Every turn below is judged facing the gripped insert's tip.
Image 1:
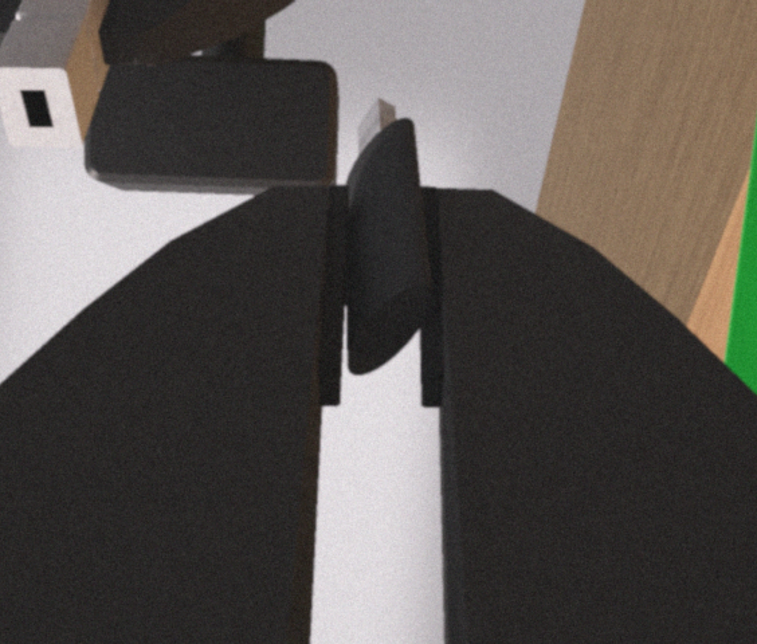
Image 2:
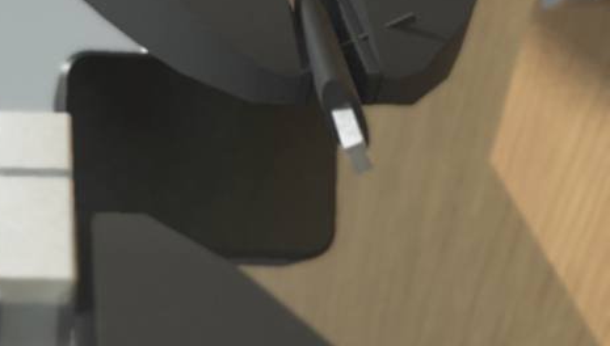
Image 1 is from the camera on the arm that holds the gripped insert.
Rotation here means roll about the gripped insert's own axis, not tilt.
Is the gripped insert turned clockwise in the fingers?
no
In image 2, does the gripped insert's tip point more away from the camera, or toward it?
toward
